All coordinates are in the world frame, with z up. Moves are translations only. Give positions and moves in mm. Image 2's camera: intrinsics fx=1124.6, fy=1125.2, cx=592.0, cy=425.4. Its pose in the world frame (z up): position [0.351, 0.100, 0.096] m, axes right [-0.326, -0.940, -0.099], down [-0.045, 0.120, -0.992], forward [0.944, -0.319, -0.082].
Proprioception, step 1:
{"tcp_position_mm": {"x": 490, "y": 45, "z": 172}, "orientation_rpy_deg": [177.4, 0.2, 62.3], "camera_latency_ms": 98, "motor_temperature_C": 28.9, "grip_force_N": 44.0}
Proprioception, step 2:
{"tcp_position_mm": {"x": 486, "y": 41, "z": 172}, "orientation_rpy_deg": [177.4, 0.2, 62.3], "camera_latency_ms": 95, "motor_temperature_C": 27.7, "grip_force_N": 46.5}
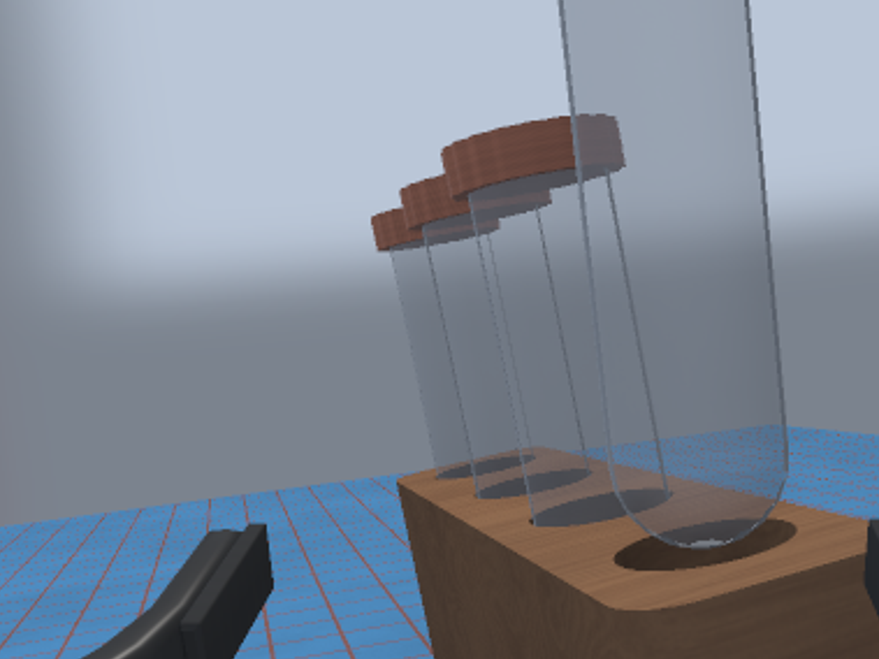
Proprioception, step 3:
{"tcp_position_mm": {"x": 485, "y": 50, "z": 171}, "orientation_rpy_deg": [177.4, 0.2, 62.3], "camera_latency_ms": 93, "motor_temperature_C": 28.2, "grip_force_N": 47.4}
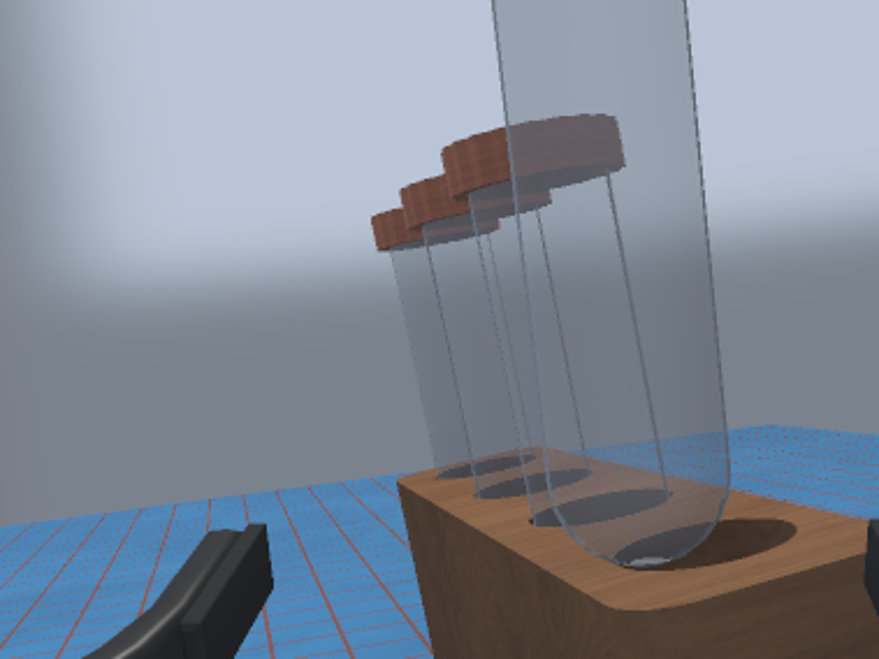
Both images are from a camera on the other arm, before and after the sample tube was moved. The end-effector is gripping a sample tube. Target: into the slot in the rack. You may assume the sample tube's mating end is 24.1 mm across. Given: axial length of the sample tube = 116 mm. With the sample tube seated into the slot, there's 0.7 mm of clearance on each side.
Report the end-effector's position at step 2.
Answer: {"x": 486, "y": 41, "z": 172}
